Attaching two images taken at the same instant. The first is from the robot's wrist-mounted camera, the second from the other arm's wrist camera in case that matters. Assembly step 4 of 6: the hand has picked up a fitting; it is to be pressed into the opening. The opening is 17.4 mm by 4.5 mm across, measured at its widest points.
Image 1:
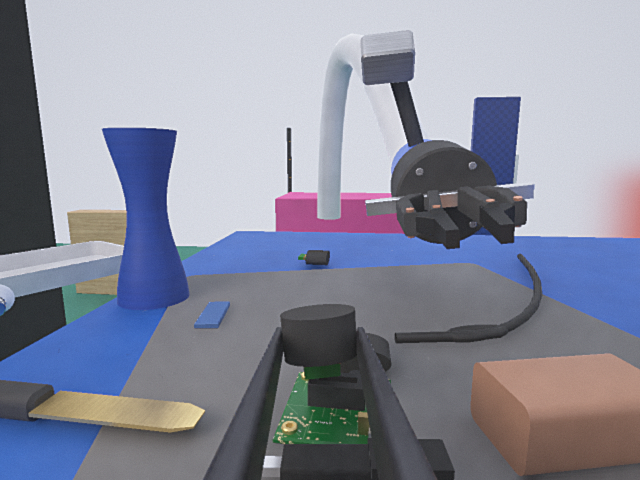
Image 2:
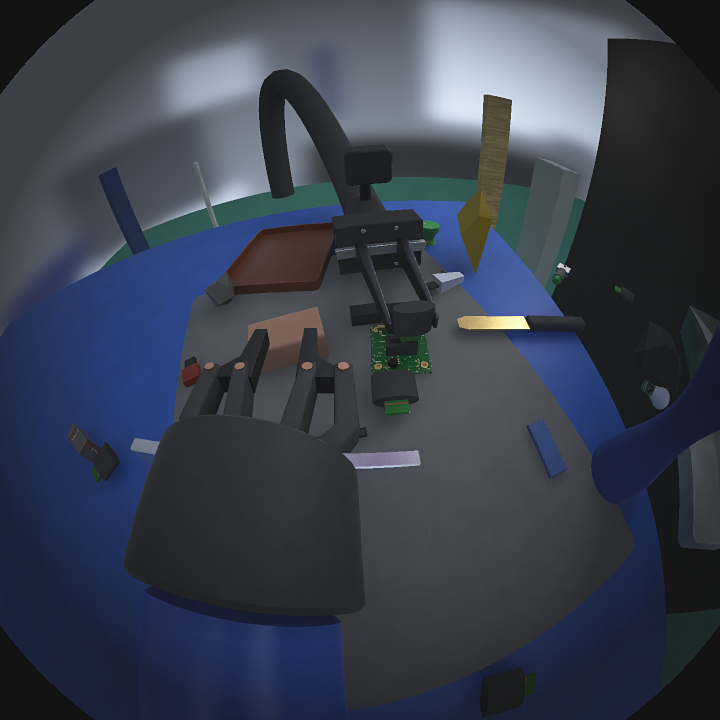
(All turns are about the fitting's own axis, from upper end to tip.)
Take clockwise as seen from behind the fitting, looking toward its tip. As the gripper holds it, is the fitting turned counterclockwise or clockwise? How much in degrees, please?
Counterclockwise, 5°

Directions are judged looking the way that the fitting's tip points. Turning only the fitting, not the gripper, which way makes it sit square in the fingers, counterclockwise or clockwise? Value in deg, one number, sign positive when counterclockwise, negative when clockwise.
-5
